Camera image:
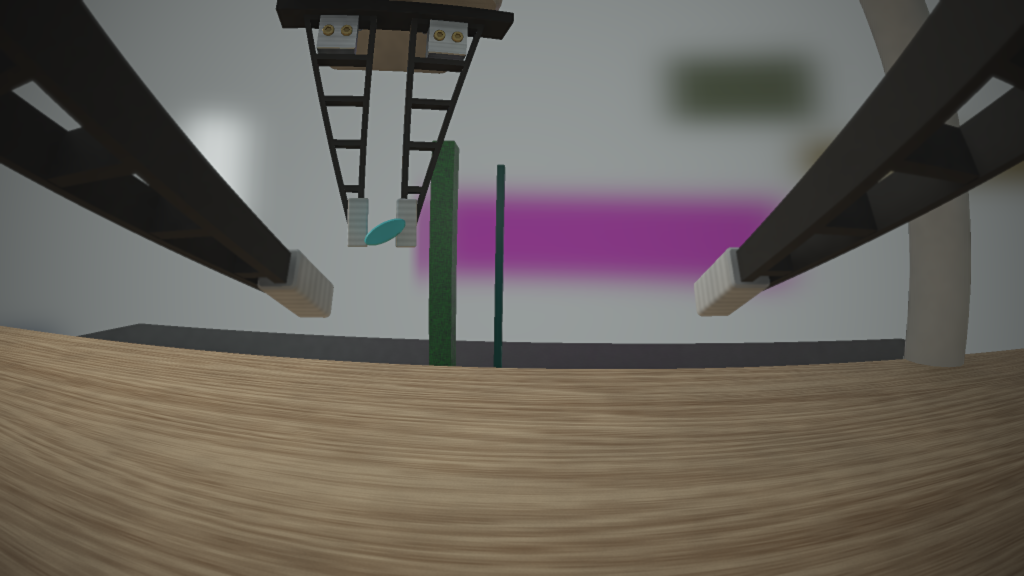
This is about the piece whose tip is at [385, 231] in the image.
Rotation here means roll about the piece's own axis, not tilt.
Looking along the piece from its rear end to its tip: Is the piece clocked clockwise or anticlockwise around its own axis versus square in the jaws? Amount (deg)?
Clockwise, 28°

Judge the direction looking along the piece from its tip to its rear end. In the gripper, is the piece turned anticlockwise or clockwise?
Anticlockwise

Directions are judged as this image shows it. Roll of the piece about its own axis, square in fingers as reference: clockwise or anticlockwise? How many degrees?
Anticlockwise, 28°

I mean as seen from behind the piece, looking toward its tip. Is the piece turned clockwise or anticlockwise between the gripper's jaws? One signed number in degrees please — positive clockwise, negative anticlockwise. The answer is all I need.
28
